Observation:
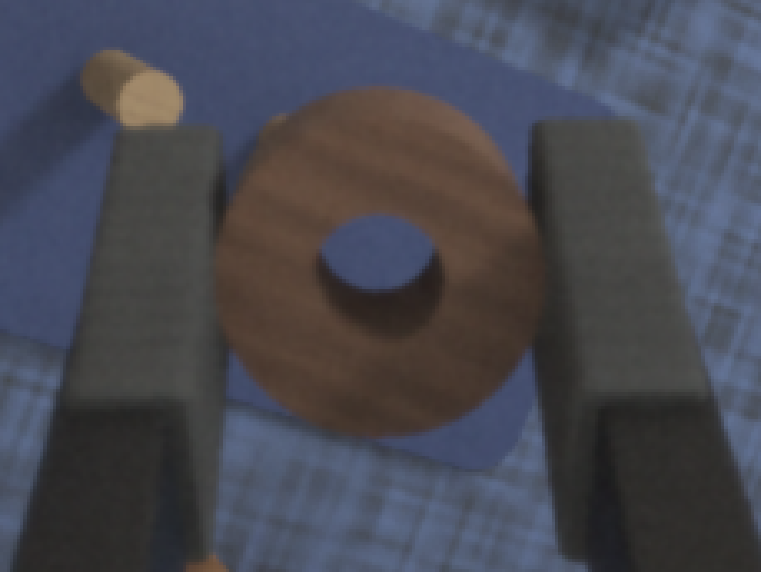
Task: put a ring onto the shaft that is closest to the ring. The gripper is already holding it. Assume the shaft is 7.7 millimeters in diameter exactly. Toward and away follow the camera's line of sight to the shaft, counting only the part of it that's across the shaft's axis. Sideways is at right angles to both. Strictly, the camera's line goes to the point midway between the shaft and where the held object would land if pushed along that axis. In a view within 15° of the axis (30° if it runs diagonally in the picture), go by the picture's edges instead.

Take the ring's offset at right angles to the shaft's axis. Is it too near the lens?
No

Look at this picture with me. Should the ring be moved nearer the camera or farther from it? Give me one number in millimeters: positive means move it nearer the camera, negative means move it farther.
+2 mm

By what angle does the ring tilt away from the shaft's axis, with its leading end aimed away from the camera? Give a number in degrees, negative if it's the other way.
17

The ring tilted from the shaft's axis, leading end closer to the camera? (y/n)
no
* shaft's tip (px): x=150, y=104
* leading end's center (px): x=377, y=232
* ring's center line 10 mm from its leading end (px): x=378, y=272
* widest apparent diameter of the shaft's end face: 66 px
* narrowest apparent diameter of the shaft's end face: 63 px
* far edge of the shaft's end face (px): x=177, y=120
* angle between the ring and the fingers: 28°
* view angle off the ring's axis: 16°
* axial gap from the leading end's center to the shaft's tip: 65 mm
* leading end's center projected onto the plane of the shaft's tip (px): x=167, y=105
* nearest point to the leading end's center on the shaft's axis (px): x=351, y=231
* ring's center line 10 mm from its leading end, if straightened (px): x=431, y=265
